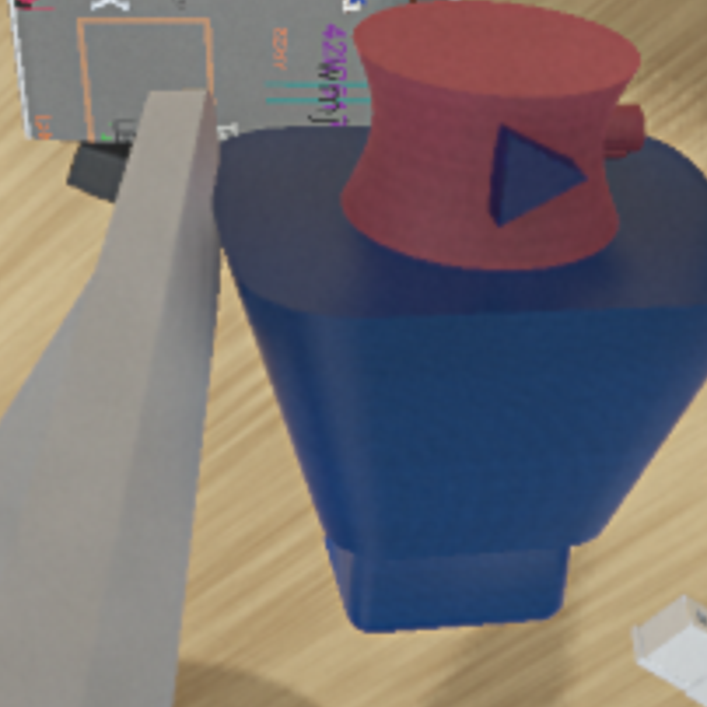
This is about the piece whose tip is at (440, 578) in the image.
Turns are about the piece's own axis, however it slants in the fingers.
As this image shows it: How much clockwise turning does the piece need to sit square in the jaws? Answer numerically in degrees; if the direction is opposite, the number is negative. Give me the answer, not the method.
+11

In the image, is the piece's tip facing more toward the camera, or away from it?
away
